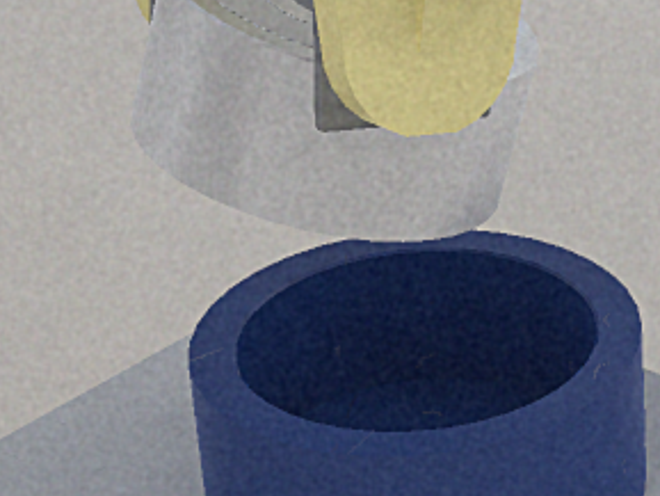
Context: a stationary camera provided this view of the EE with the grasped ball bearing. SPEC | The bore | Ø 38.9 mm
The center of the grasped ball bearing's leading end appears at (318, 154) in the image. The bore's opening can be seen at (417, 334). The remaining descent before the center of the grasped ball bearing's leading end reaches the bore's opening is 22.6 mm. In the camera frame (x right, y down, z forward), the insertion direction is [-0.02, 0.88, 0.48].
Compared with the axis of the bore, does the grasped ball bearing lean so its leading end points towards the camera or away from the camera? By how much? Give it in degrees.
2° towards
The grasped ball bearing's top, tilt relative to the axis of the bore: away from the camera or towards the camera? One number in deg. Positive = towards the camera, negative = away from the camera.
-2
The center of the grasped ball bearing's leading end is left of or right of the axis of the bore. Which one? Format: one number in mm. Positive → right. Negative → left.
-8.7
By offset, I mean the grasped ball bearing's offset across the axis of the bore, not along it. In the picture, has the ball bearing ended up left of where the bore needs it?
Yes
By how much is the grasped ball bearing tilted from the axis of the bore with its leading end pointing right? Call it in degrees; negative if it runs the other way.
-17
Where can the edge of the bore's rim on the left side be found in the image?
(235, 350)
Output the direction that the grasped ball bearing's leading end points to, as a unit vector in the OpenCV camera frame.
[-0.30, 0.88, 0.37]
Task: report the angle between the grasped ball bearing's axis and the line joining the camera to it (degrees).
67
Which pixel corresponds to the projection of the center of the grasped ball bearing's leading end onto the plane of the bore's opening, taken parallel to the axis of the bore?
(336, 341)
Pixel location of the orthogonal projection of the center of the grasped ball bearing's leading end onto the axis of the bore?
(403, 148)
